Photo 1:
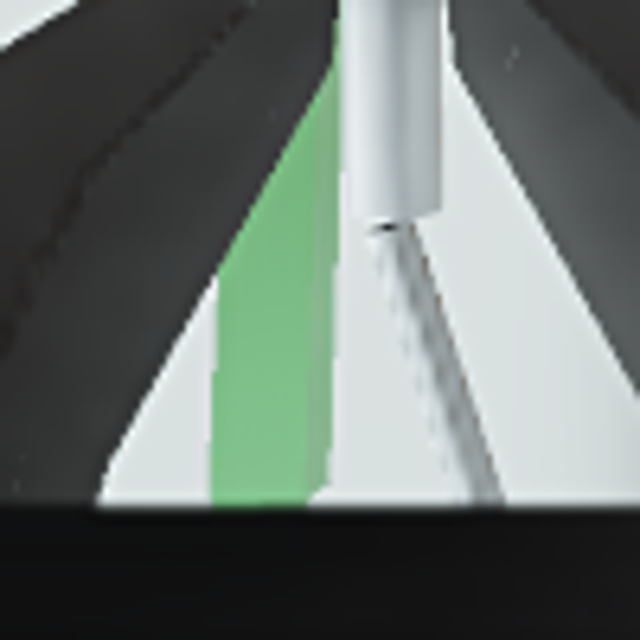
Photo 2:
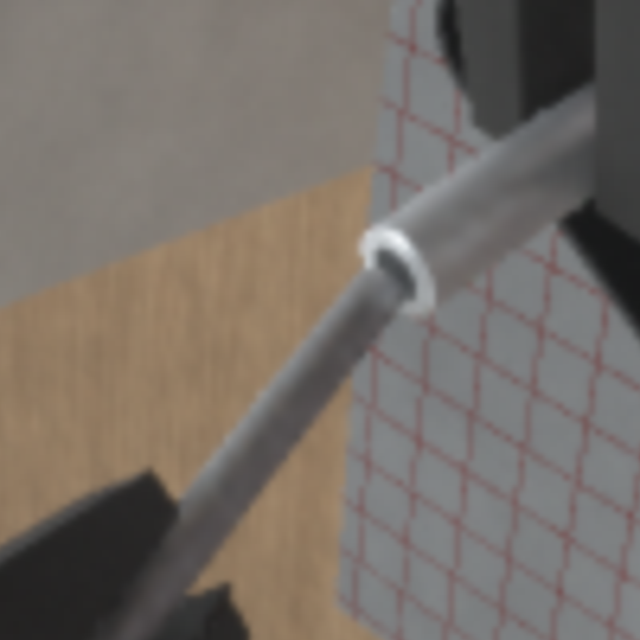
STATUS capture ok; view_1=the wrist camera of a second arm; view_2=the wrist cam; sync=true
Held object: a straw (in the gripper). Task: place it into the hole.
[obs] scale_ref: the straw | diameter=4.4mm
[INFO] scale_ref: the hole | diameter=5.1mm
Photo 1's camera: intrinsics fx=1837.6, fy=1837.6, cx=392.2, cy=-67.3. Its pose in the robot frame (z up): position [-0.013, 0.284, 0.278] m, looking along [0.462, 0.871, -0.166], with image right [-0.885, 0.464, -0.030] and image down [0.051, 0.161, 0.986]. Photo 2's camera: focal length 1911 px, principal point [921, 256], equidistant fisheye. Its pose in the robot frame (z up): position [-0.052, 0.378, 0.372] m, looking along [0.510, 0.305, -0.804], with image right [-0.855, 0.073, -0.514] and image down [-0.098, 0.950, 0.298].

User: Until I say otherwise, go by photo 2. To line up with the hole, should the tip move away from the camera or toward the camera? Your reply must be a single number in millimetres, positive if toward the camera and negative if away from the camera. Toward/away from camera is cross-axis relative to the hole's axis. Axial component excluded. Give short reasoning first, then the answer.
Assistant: Photo 2: tip at [379, 290], hole at [394, 274]
Photo 1: tip at [389, 225], hole at [393, 212]
Let g be the gap along the axis, d the offset away from photo 2's camera, and s the offset downward in photo 2
s ≈ 0.3 mm
In photo 2 it looks 1.7 mm out along the axis: 0.87 g + 0.5 d = 1.7
In photo 1 it looks 1.1 mm out along the axis: 0.98 g - 0.18 d - 0.12 s = 1.1
Solving: g = 1.4 mm, d = 1.0 mm
=> 1.0
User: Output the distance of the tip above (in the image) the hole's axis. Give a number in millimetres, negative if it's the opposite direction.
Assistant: -0.3
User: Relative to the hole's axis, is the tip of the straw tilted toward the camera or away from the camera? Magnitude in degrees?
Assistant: Away, 14 degrees
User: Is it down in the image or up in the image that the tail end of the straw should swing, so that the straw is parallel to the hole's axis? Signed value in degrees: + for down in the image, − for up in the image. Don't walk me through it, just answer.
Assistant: -12
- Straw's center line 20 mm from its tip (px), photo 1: [463, 454]
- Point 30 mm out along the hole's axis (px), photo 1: [395, 564]
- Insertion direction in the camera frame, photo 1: [0.00, -1.00, -0.07]
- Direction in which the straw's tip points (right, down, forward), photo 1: [-0.31, -0.95, 0.01]
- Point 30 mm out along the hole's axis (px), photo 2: [104, 483]
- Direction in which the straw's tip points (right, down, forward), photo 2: [0.26, -0.57, 0.78]
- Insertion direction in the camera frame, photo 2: [0.55, -0.49, 0.68]
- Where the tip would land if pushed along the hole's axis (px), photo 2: [391, 281]
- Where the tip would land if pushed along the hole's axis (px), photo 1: [389, 209]
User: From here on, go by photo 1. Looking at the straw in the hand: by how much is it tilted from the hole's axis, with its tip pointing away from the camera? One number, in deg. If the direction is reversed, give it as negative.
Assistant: 4
